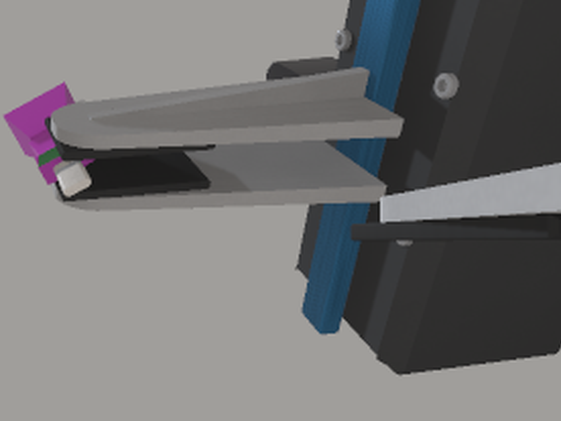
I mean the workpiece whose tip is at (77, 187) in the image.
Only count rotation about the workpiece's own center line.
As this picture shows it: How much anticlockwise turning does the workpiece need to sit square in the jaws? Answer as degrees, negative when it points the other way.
-26
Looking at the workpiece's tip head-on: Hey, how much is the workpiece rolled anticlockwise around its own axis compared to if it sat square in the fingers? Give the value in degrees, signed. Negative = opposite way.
26
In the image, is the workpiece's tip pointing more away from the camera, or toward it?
toward
